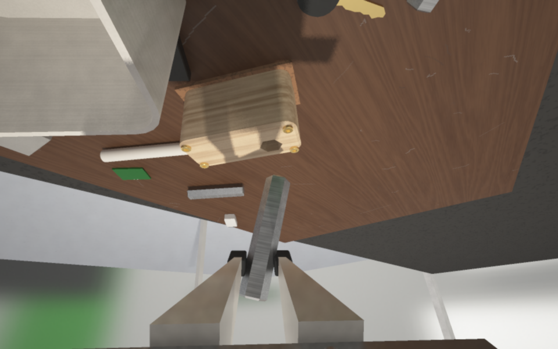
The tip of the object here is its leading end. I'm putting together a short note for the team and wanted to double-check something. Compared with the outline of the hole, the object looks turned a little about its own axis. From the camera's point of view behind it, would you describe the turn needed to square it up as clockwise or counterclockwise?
Counterclockwise
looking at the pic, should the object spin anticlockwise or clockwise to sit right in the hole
anticlockwise
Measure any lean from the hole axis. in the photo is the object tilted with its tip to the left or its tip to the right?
right
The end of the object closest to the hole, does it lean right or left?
It leans right.
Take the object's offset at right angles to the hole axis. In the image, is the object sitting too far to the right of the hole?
Yes
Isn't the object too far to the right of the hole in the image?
Yes
